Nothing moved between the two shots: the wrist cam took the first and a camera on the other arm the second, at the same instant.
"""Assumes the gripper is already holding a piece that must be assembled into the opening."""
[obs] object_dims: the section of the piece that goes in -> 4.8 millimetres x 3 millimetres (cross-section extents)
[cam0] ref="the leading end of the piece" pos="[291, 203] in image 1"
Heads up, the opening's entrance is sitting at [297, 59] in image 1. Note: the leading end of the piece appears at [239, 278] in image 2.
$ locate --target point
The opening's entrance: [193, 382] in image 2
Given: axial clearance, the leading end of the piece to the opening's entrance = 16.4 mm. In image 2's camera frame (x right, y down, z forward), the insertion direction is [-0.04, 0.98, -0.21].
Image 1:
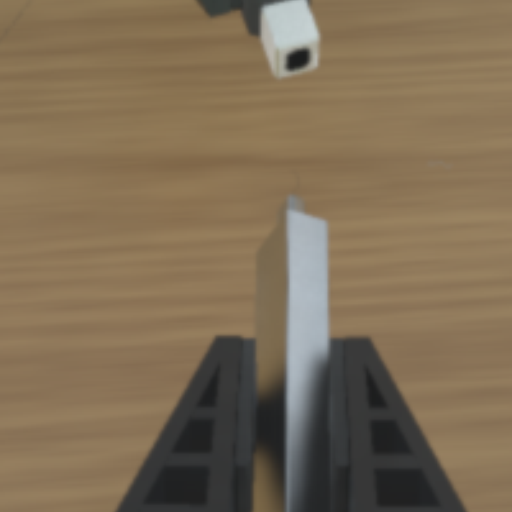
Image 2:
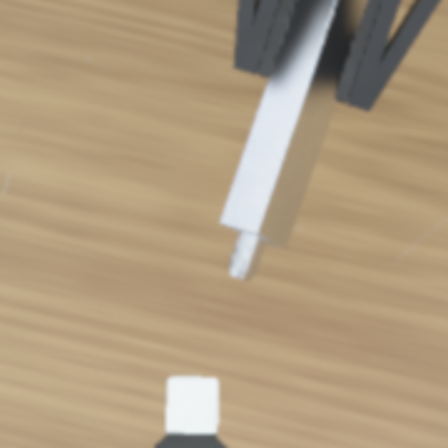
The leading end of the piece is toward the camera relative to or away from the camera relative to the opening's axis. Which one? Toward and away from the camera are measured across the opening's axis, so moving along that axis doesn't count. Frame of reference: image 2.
away

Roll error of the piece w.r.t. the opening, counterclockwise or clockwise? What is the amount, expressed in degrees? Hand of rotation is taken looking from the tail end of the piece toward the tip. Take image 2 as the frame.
Unclear from this view: somewhere between 37° clockwise and 5° clockwise. A closer look or another angle would help.

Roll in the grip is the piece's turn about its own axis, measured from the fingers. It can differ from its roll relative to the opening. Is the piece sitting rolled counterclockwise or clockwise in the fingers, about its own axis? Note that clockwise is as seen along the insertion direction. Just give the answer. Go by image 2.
clockwise

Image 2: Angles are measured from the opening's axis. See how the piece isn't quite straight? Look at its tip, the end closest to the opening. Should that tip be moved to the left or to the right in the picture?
Right

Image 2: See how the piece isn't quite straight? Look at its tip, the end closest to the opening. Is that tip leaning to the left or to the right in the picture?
Left

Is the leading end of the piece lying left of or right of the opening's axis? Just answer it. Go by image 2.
right

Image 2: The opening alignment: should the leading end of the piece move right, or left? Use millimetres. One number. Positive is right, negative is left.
-6

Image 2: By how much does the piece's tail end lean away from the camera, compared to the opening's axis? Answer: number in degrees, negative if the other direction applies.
-13

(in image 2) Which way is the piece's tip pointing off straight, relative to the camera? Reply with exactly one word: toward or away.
away
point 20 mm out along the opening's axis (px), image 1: [343, 183]
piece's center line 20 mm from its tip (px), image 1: [290, 323]
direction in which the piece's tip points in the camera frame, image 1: [0.02, -0.77, 0.64]
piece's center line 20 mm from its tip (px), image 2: [287, 138]
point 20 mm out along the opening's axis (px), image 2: [198, 231]
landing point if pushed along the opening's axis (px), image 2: [236, 397]
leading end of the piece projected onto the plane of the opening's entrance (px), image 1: [257, 104]
